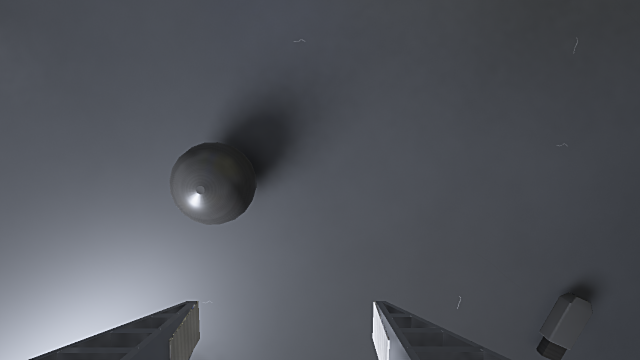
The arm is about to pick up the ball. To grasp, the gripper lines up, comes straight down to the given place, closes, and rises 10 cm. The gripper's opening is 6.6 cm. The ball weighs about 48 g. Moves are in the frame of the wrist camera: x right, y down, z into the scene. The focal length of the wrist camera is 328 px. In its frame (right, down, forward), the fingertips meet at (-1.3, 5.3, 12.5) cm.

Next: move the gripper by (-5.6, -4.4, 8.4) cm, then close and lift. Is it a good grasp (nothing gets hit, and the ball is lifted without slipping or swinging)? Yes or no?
Yes
